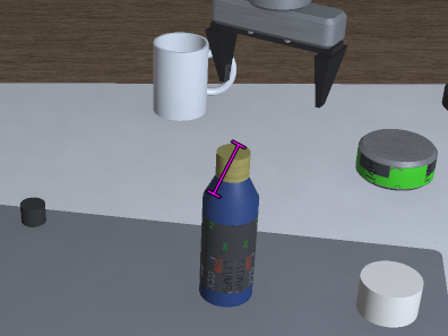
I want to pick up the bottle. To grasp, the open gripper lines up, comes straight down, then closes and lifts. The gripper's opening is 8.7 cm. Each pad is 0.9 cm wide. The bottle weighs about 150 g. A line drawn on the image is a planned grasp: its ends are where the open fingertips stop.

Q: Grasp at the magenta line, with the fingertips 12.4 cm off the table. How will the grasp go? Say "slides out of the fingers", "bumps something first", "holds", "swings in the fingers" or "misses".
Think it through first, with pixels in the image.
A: Open fingertips: [213, 193] and [238, 144]
Way in: clear.
The fingers overlap it by 1.7 cm from their tips.
Width at the pads: 2.7 cm
Once gripped, the pads press on it about 5° from head-on.
Weight: about 150 g
Center of mass: [228, 234], 0.5 cm horizontally from the middle of where it's gripped
The pads can hold that.
Answer: holds
